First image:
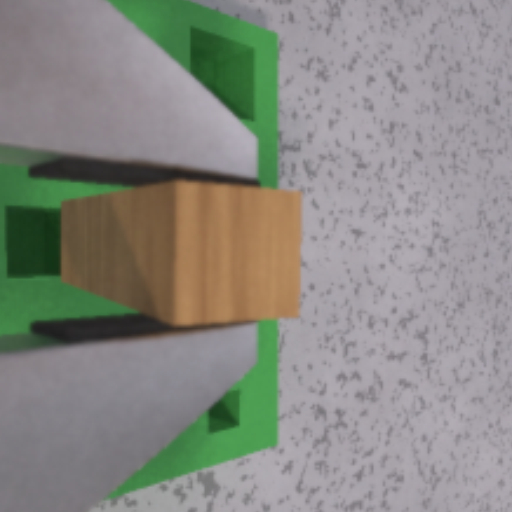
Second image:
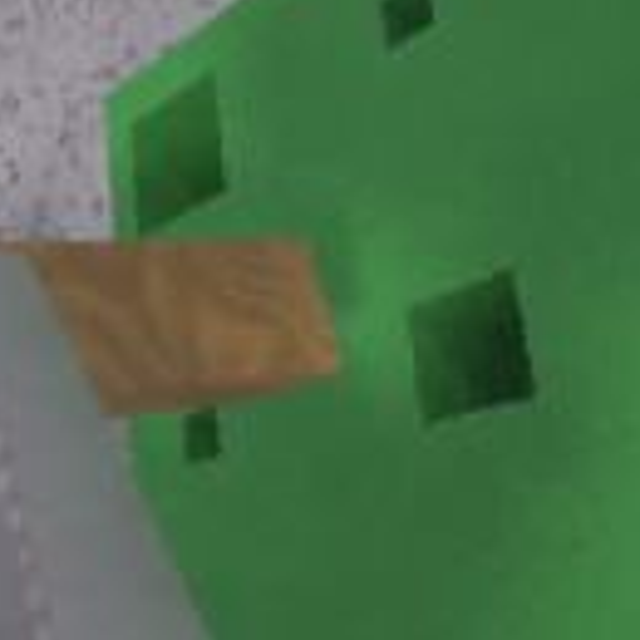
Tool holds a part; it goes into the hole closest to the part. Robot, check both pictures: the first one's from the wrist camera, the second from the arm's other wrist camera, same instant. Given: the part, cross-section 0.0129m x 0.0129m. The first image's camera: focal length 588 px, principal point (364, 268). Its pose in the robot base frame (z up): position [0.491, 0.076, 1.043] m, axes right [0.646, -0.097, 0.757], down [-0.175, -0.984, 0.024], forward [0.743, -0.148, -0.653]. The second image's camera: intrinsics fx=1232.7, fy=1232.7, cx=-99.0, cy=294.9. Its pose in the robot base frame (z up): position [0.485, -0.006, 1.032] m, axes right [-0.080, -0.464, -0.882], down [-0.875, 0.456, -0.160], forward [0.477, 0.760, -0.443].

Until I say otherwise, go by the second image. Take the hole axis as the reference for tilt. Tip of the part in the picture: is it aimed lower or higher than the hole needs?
higher
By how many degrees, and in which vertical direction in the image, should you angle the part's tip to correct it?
10.0° down
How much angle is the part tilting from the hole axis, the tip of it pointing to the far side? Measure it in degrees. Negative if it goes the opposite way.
7.0
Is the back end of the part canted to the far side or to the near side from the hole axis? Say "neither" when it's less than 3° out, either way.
Near side
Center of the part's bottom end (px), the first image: (104, 241)
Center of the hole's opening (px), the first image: (45, 242)
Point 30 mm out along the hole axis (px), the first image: (118, 241)
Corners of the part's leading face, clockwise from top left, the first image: (61, 200), (144, 205), (143, 279), (61, 281)
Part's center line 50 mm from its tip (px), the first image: (231, 253)
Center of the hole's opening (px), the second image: (465, 349)
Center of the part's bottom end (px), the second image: (274, 323)
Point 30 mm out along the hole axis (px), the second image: (257, 306)
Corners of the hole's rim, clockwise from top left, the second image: (403, 308), (510, 268), (535, 395), (422, 426)
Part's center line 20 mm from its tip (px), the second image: (121, 333)
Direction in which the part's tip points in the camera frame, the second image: [0.85, -0.03, 0.53]
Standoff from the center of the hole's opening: 28 mm
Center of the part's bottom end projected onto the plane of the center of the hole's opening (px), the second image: (468, 362)
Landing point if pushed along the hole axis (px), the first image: (37, 242)
